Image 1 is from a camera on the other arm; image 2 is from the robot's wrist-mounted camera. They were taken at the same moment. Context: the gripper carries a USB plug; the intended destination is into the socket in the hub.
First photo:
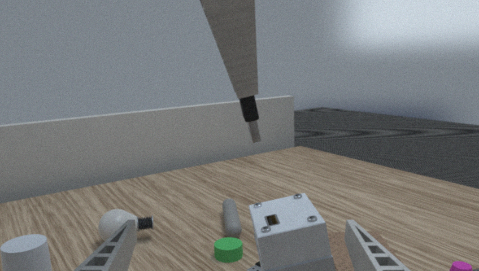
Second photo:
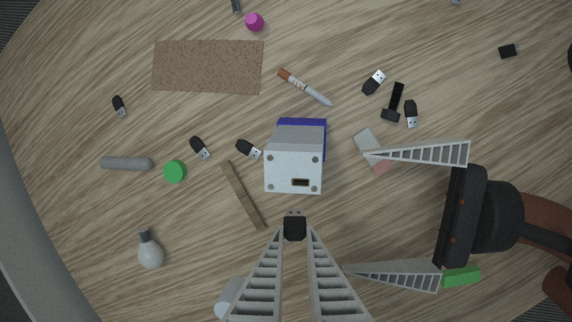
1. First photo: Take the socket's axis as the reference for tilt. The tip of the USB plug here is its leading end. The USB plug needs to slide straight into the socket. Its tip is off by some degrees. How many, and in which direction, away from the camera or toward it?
7 degrees, away from the camera.
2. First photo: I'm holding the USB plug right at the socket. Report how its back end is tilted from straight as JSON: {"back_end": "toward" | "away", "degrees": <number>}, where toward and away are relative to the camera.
{"back_end": "toward", "degrees": 7}
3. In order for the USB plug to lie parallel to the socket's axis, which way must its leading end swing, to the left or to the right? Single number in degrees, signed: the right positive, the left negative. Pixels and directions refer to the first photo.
-1
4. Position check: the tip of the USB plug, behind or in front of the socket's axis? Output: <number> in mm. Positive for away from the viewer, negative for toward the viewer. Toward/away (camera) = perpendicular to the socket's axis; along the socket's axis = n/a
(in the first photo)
0.0
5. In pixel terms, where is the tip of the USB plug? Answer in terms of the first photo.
[255, 139]
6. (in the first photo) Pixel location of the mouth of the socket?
[272, 220]
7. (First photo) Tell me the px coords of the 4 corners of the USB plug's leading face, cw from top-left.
[250, 136], [258, 134], [261, 141], [253, 143]
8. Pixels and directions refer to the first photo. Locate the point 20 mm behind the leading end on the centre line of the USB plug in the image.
[247, 103]
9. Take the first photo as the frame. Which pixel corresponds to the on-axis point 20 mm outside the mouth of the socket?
[265, 186]
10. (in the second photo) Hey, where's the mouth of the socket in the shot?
[300, 182]
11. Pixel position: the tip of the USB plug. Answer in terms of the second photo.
[294, 210]
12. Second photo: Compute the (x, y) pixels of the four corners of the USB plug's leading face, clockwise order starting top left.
[285, 207], [303, 207], [303, 213], [285, 213]
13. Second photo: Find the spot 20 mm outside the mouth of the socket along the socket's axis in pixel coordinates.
[298, 193]
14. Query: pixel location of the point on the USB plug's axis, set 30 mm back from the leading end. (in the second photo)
[295, 237]
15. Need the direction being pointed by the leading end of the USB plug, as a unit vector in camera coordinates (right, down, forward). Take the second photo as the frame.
[0.00, -0.38, 0.93]
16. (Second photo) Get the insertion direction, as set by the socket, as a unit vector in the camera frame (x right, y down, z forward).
[0.11, -0.35, 0.93]
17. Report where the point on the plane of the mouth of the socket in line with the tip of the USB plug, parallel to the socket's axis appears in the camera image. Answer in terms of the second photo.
[300, 182]
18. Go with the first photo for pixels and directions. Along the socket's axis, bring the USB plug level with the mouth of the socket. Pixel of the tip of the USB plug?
[272, 220]
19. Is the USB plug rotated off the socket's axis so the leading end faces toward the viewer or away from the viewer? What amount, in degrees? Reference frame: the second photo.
0°
